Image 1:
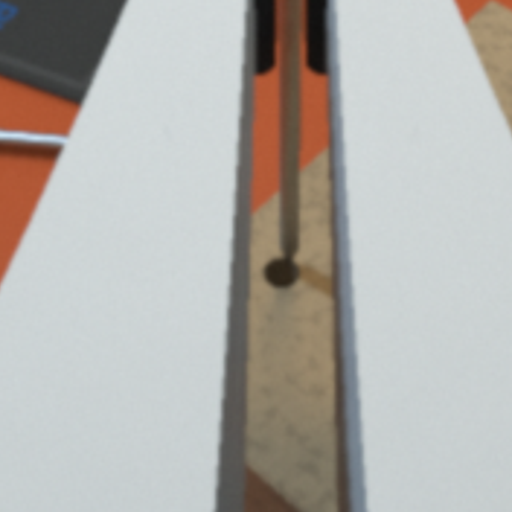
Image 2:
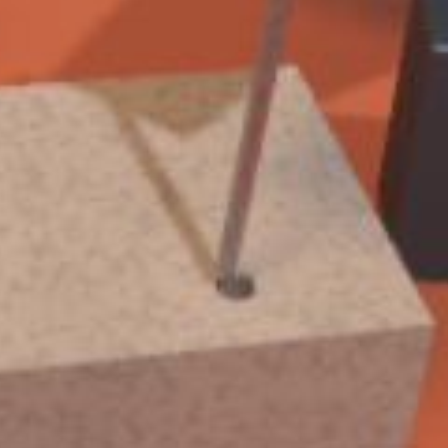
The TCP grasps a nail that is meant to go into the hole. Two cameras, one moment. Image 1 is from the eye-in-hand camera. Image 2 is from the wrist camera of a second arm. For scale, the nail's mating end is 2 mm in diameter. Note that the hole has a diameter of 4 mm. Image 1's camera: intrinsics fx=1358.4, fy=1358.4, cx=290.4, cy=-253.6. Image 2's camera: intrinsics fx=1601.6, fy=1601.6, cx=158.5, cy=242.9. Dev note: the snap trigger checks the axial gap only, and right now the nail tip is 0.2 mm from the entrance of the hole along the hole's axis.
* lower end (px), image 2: (222, 287)
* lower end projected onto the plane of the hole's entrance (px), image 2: (222, 288)
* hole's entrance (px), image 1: (281, 272)
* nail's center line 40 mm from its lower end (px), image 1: (290, 25)
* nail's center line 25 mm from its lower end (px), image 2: (269, 52)
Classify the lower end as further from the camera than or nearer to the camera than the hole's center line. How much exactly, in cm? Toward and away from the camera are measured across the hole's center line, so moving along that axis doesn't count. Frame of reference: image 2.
nearer, 0.05 cm
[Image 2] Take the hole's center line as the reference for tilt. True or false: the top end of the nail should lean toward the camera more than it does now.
True
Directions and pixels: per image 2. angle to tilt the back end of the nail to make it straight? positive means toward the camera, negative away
+7°
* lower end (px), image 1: (289, 263)
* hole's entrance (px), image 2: (235, 286)
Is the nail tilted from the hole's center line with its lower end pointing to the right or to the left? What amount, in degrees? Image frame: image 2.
left, 4 degrees
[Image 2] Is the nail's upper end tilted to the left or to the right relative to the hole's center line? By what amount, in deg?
right, 4 degrees
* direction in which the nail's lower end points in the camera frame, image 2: [-0.14, 0.84, 0.52]
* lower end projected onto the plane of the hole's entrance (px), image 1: (289, 264)
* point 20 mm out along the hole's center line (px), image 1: (281, 140)
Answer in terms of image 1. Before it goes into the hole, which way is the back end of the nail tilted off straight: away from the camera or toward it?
The back end is tilted 8° toward the camera.
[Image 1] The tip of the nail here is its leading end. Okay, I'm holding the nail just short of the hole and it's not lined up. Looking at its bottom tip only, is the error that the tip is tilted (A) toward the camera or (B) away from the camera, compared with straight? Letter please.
B
